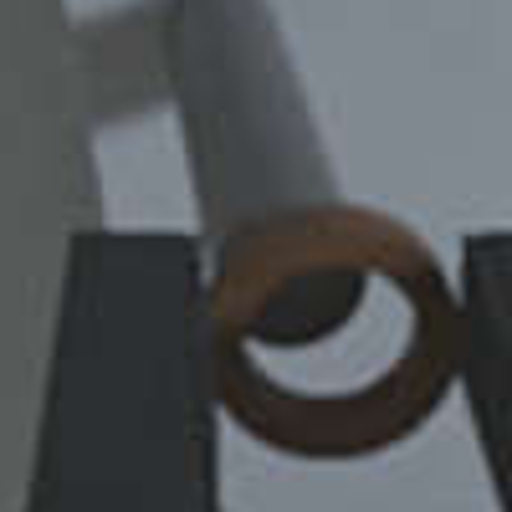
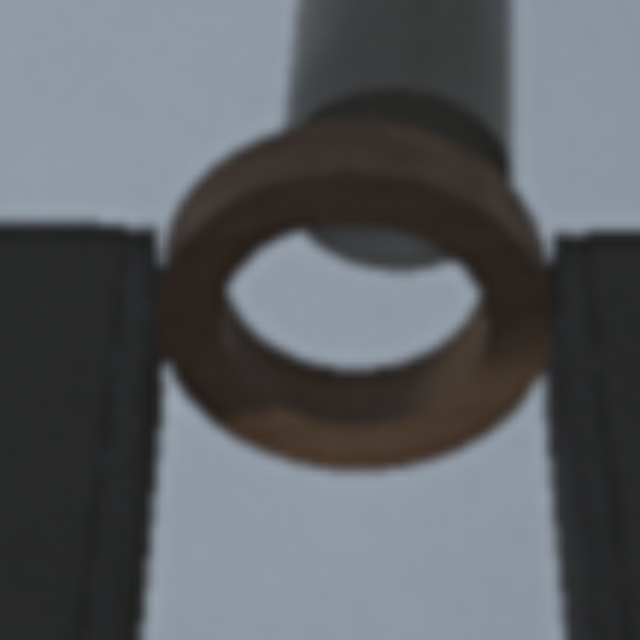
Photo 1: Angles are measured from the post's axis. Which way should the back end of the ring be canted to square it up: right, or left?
It should be canted right.
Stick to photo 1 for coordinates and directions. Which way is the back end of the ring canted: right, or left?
It's canted left.
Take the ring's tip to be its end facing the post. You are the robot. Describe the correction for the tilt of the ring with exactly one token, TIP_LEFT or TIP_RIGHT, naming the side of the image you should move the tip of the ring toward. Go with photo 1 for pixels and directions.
TIP_LEFT
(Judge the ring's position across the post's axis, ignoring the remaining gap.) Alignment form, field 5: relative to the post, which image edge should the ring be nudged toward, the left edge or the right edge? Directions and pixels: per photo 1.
Left edge
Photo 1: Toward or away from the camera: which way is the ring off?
Away from the camera
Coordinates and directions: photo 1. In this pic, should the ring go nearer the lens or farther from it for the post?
Nearer
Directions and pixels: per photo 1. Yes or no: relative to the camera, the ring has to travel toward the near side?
Yes
